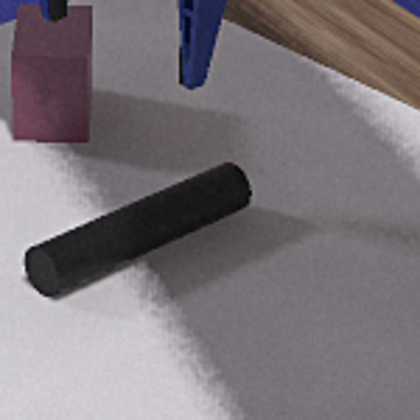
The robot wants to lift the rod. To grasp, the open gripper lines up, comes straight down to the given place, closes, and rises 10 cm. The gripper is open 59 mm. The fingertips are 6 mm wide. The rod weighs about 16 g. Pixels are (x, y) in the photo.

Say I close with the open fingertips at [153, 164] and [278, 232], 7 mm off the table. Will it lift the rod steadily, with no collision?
Yes.
